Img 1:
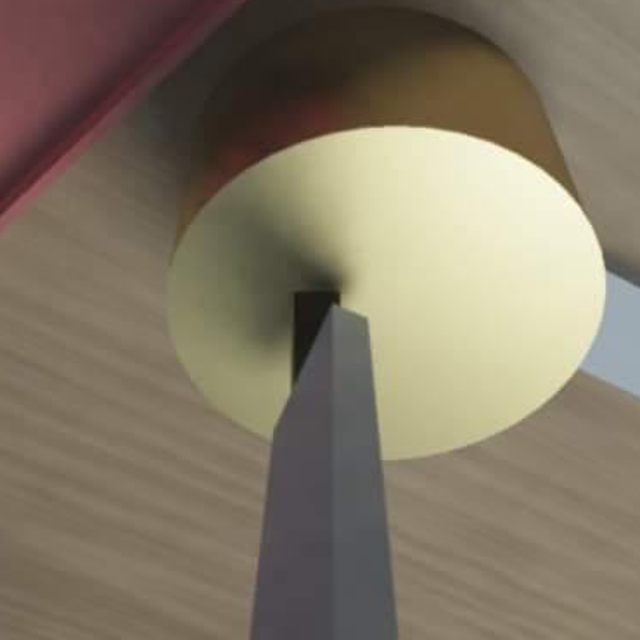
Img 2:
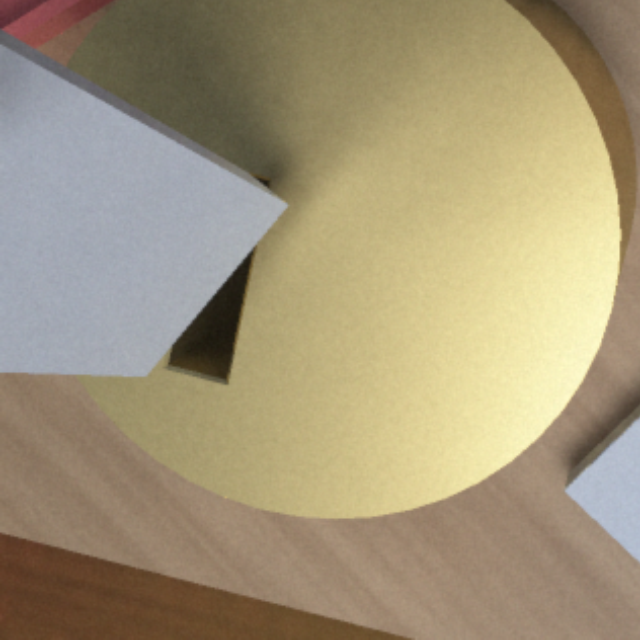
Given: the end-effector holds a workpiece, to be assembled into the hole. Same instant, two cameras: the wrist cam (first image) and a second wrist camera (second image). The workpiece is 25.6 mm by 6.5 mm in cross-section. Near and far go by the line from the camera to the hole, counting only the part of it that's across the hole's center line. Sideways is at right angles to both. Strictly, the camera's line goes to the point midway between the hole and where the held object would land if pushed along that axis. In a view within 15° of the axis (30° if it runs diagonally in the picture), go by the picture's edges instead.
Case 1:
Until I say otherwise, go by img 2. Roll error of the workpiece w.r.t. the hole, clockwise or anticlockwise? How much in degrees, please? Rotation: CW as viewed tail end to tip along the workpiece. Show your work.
Across its tip, its midline runs from [125, 360] to [268, 189]
Matched to the hole, that would run from [163, 379] to [232, 171]
So it's rolled about 23° clockwise
=> 23° clockwise
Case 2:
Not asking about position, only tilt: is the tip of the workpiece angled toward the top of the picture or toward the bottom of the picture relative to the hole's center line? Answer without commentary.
Down
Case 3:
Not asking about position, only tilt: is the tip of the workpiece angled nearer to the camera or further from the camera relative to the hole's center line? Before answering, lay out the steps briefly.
Tip at [198, 273]
30 mm back along its center line: [86, 242]
If it were straight, that would be at [67, 349]
The difference has a component of 64.7 px nearer to the camera
At about 10.0 px/mm, that's 64.7 / 10.0 = 6.5 mm
Its tail end leans asin(6.5 / 30) = 13° that way, so its tip points further from the camera
=> Further
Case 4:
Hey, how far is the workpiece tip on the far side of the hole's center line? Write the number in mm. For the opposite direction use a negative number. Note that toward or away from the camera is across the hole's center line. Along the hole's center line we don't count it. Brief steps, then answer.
Img 2: tip at [198, 273], hole at [216, 274]
Img 1: tip at [319, 374], hole at [314, 351]
Let g be the gap along the axis, d the offset away from img 2's camera, and s the offset downward in img 2
s ≈ -1.3 mm
In img 2 it looks 1.6 mm out along the axis: 0.44 g + 0.9 d + 0.01 s = 1.6
In img 1 it looks 4.0 mm out along the axis: 0.69 g + 0.5 d + 0.52 s = 4.0
Solving: g = 8.5 mm, d = -2.4 mm
=> -2.4
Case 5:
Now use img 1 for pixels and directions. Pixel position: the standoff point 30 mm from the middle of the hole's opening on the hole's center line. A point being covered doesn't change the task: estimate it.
[316, 486]
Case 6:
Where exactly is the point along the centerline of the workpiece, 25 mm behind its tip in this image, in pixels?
[318, 448]
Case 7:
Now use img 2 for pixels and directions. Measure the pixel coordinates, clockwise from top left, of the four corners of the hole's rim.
[206, 165], [266, 180], [225, 381], [166, 366]
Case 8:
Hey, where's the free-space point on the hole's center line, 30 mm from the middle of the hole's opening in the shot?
[99, 345]
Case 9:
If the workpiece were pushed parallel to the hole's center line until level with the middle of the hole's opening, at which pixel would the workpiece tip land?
[225, 257]
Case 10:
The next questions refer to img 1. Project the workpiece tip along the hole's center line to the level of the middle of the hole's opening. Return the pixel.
[319, 340]
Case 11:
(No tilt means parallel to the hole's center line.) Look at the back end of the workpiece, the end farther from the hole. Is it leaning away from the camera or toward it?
Toward it
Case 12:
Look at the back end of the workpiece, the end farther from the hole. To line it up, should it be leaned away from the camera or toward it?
Away
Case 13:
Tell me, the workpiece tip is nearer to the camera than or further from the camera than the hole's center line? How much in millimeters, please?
2.5 mm nearer
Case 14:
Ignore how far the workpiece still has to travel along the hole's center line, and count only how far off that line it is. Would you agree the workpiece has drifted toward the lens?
Yes
